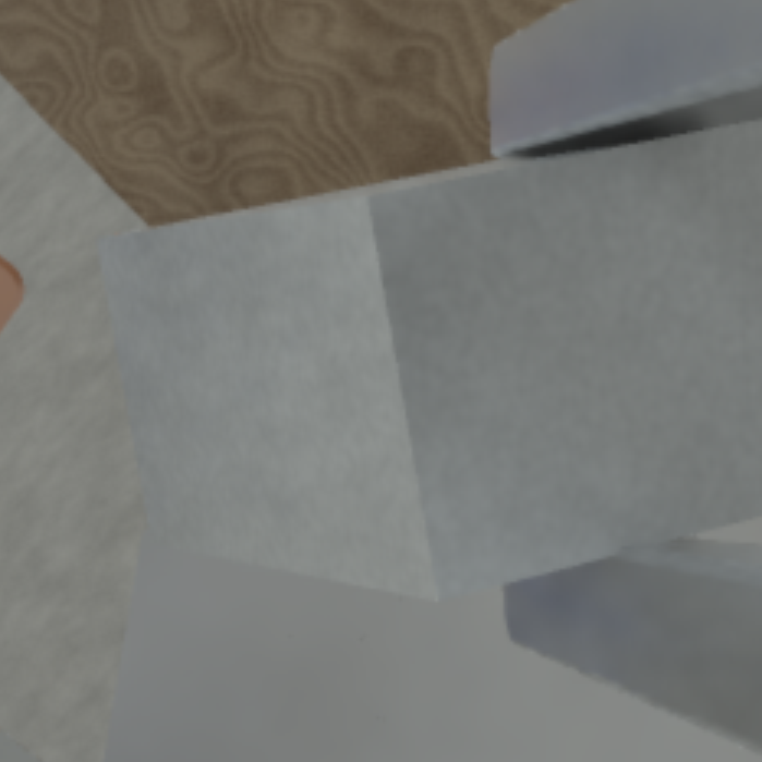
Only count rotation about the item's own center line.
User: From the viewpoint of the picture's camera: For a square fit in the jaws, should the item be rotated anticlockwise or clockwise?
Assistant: clockwise

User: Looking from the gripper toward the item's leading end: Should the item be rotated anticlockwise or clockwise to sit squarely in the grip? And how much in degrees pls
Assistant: 10.3 degrees clockwise

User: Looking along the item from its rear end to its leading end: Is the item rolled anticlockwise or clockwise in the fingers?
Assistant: anticlockwise
